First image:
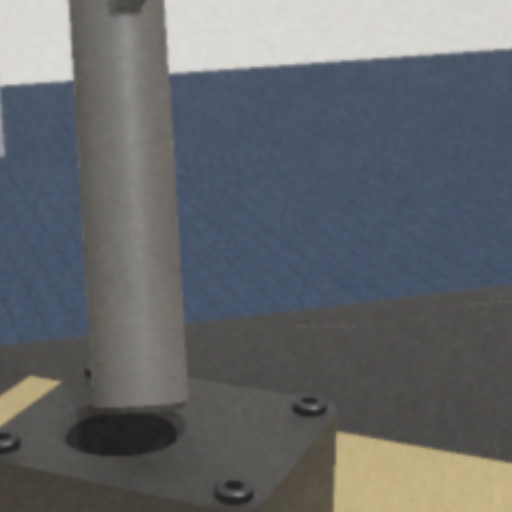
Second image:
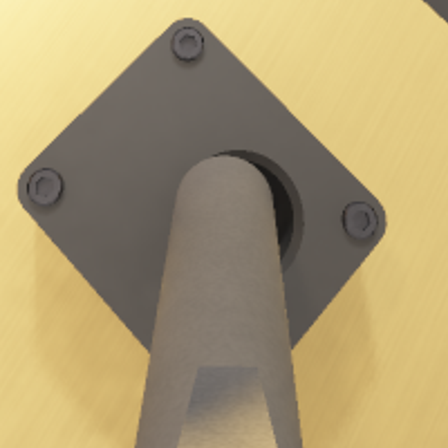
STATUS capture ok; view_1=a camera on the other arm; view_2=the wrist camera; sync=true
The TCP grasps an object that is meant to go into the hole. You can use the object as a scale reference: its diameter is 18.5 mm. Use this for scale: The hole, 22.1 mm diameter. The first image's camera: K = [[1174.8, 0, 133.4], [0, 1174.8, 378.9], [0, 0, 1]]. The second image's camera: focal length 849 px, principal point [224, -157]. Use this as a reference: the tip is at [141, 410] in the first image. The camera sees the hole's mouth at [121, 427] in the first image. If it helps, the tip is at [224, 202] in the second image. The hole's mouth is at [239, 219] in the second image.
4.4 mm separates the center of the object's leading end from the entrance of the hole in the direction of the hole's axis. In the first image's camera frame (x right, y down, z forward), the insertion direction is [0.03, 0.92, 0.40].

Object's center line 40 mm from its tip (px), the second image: [221, 312]
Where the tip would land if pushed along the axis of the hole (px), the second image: [222, 202]
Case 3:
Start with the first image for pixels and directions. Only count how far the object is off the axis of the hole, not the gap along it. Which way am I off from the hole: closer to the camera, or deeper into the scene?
Closer to the camera.
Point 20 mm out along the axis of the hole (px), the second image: [249, 222]
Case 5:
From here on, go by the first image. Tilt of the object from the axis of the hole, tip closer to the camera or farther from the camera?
Closer
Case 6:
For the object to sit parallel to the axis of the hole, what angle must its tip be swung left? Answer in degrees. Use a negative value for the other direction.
1
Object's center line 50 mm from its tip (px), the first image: [125, 151]
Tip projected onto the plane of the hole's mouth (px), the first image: [141, 431]
